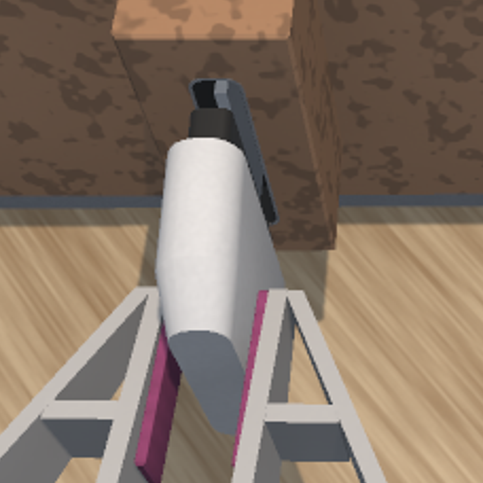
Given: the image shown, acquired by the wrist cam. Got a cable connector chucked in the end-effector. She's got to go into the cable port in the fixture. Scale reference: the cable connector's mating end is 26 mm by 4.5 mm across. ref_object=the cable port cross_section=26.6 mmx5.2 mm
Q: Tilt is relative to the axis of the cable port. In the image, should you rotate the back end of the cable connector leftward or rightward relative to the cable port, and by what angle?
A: Leftward, 3°

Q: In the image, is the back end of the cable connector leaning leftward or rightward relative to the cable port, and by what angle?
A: Rightward, 3°

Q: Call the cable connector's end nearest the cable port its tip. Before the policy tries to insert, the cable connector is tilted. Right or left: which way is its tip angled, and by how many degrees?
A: Left, 3 degrees
